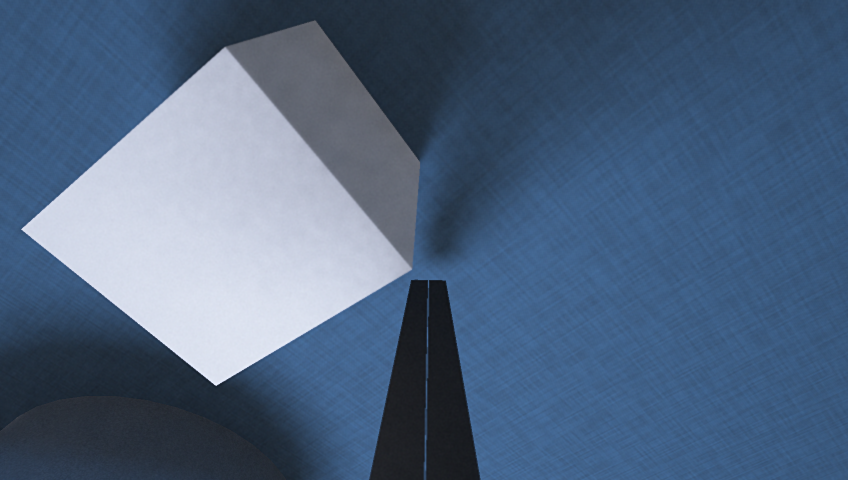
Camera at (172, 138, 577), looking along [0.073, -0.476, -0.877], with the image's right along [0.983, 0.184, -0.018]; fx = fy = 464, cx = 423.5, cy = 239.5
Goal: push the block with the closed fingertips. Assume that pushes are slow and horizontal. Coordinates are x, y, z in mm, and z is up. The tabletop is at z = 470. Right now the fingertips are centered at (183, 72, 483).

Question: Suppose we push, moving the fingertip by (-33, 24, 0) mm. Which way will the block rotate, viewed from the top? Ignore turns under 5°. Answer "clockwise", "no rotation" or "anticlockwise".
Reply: no rotation
